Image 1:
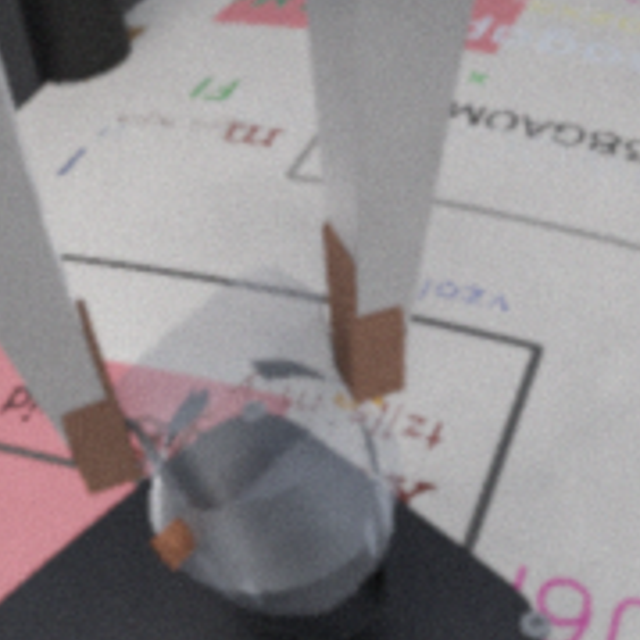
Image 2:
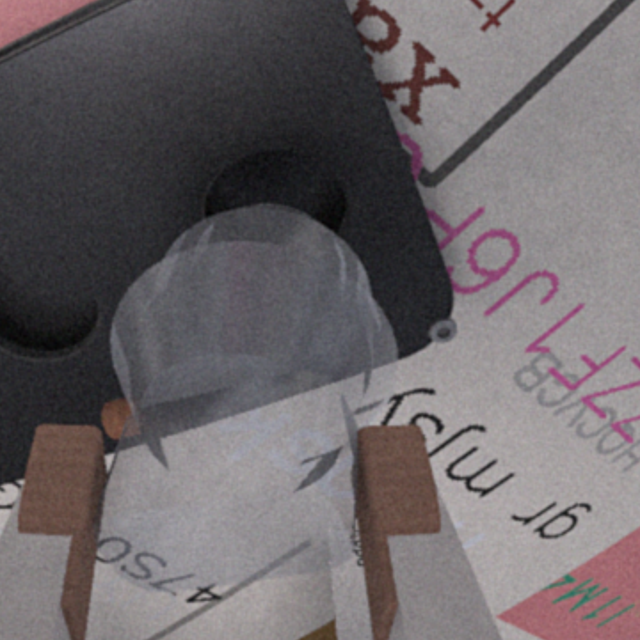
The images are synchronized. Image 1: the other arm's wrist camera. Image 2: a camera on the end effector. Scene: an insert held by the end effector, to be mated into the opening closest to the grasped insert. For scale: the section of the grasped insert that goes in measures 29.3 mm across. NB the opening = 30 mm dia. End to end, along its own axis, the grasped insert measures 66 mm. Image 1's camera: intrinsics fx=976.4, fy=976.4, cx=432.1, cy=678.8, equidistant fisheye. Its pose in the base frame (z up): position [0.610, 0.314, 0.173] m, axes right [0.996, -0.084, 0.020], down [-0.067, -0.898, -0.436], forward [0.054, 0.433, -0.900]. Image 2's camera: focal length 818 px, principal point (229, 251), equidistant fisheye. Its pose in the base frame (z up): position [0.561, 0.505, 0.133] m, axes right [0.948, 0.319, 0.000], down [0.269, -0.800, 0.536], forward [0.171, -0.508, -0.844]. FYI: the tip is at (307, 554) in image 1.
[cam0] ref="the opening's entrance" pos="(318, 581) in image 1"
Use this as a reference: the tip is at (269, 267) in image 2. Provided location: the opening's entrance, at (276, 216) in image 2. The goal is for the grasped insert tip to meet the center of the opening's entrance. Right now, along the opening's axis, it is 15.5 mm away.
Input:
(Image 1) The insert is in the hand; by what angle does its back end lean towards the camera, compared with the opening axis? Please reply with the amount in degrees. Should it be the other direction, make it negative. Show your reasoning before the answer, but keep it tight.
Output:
If it were straight, the insert would be seen about 34° from end-on
It's seen about 32° from end-on
Its back end leans 34 - 32 = 2° towards the camera, so its tip points away from the camera
=> +2
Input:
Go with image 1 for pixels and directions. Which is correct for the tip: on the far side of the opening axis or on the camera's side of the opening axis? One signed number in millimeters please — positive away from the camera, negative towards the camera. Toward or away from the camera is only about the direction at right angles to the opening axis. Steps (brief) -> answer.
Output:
Image 1: tip at (307, 554), opening at (318, 581)
Image 2: tip at (269, 267), opening at (276, 216)
Let g be the gap along the axis, d the offset away from image 1's camera, and s the offset to the right in image 1
s ≈ -1.4 mm
In image 1 it looks 6.0 mm out along the axis: 0.53 g + 0.85 d + 0.01 s = 6.0
In image 2 it looks 9.6 mm out along the axis: 0.5 g - 0.82 d + 0.28 s = 9.6
Solving: g = 15.6 mm, d = -2.7 mm
=> -2.7
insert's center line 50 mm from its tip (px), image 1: (242, 407)
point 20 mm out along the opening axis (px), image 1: (310, 531)
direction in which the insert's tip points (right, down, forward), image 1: [0.11, 0.38, 0.92]
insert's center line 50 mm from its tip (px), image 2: (234, 458)
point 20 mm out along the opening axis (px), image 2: (281, 270)
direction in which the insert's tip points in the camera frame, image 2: [0.14, -0.54, 0.83]
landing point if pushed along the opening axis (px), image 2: (266, 226)
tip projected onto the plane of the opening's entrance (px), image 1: (313, 592)
